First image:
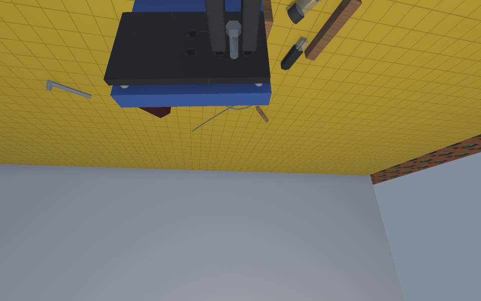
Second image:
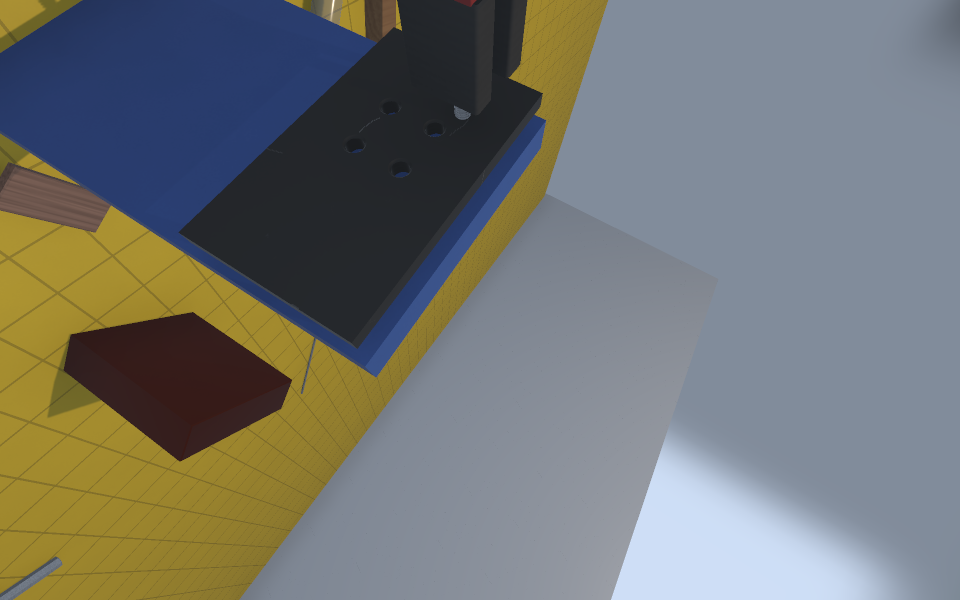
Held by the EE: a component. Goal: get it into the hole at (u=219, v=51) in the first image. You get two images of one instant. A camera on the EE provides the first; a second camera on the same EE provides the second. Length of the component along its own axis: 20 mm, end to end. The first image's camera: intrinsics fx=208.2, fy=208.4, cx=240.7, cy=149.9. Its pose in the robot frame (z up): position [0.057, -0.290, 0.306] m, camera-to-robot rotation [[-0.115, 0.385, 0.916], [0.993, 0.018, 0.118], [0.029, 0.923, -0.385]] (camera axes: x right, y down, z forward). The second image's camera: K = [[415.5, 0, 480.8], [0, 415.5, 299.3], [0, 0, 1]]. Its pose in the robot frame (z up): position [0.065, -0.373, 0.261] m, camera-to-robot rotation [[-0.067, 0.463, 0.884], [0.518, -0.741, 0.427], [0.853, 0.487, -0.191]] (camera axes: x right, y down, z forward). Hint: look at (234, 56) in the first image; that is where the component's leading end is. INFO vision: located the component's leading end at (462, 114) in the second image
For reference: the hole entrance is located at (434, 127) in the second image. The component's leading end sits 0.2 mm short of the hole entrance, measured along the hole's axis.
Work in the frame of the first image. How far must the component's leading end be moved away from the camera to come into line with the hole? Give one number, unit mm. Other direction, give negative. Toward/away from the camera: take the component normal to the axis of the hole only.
+4.6

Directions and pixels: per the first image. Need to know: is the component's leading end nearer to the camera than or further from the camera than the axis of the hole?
nearer

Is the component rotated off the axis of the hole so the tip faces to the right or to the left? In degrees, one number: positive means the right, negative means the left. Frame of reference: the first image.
0
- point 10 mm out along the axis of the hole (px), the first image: (218, 37)
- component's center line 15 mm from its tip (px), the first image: (233, 33)
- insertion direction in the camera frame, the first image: [-0.01, 0.39, 0.92]
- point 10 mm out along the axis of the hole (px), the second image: (431, 100)
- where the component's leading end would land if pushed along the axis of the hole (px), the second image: (462, 114)
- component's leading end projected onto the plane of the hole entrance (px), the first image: (234, 56)

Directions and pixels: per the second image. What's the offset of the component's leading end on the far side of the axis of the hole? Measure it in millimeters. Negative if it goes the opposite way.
+4.7

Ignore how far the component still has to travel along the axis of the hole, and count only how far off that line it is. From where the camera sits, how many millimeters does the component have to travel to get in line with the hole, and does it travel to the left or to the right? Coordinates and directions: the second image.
8.7 mm, to the left

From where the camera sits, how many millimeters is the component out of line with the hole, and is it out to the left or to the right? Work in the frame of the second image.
8.7 mm, to the right
